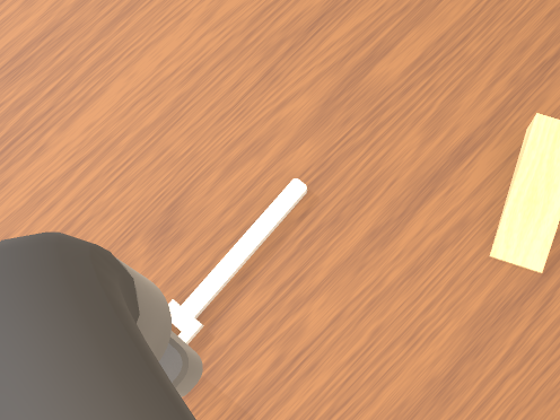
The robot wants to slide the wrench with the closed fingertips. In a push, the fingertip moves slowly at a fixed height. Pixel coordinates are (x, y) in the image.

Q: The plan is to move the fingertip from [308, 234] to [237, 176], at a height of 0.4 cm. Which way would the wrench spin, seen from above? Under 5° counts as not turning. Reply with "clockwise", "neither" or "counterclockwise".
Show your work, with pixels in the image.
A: In the image, it goes mostly left.
The center of mass is at [226, 269].
The push's line passes above the center of mass.
Pushing left, above the center of mass, turns it counterclockwise.
Answer: counterclockwise
